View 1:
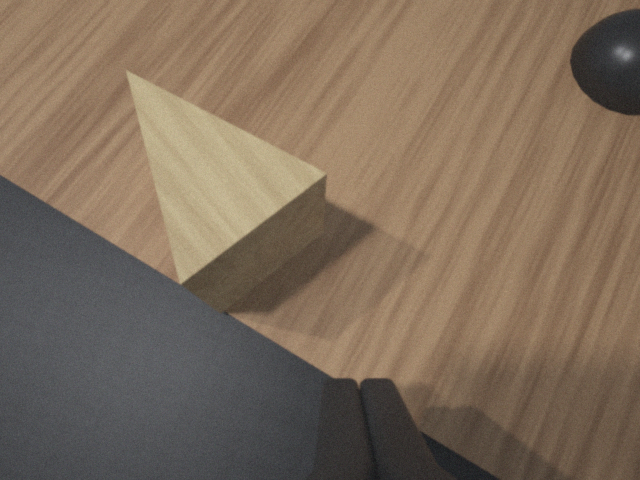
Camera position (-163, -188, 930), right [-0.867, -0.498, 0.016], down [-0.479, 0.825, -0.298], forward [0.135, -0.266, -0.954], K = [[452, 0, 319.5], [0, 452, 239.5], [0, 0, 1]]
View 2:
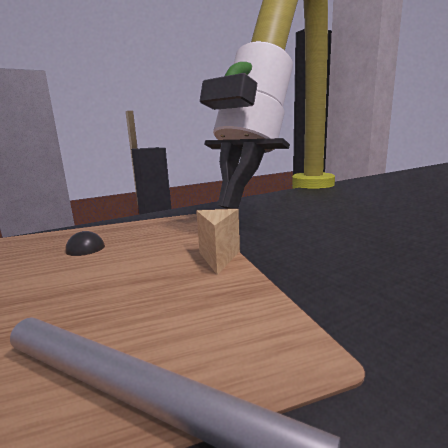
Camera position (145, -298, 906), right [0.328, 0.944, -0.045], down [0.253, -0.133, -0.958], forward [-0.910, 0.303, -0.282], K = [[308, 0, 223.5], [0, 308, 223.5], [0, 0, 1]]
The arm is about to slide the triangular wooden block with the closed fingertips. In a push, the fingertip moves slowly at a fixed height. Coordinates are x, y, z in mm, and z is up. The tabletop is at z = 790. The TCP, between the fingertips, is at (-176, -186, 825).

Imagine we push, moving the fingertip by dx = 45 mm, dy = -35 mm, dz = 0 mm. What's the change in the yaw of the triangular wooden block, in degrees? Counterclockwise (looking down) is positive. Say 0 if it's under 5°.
24
